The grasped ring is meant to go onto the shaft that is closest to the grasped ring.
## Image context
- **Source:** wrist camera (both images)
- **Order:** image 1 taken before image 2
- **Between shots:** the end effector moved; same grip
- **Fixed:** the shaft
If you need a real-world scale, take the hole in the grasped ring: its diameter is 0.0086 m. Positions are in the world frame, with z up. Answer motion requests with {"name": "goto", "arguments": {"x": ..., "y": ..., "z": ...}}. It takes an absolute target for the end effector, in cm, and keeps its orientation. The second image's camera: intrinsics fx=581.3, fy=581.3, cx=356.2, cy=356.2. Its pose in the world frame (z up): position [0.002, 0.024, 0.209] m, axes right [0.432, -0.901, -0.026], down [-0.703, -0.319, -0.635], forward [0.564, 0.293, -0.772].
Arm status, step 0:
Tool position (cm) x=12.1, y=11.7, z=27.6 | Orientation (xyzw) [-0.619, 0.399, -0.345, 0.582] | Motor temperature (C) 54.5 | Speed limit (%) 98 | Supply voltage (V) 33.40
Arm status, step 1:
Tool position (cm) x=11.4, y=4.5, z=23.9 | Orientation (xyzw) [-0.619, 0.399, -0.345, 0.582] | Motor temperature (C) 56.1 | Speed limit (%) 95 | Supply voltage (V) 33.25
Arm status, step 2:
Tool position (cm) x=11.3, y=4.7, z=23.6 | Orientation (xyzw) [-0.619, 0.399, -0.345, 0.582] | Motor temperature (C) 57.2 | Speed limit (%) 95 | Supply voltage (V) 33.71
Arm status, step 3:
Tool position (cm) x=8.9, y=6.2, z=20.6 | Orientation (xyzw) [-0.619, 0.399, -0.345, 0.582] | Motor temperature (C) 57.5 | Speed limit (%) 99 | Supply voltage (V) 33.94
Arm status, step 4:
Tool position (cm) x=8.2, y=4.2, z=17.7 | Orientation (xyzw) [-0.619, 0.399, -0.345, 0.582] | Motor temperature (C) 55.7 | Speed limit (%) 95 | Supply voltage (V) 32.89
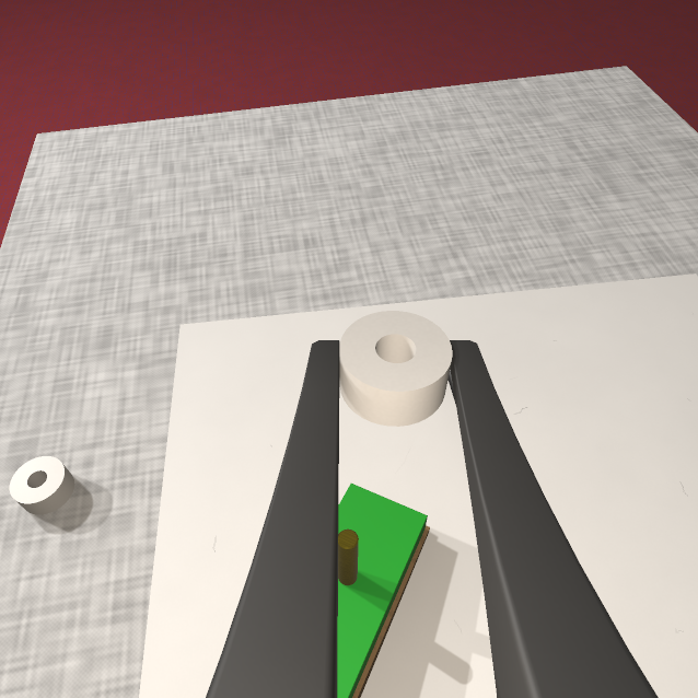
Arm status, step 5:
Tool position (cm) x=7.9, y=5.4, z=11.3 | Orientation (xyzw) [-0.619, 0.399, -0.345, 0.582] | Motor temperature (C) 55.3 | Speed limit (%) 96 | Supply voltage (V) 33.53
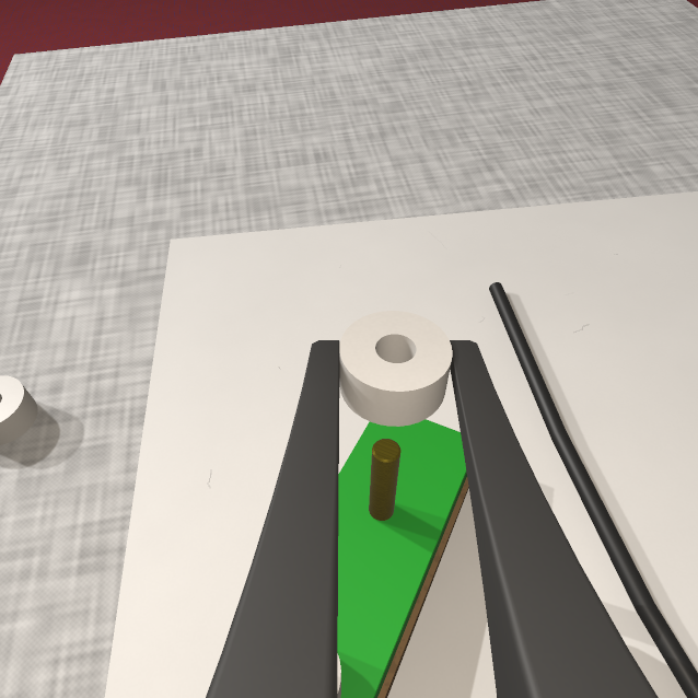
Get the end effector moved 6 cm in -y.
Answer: {"name": "goto", "arguments": {"x": 7.9, "y": -0.6, "z": 11.3}}
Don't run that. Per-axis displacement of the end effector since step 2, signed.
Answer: x=-3.4, y=0.7, z=-12.3
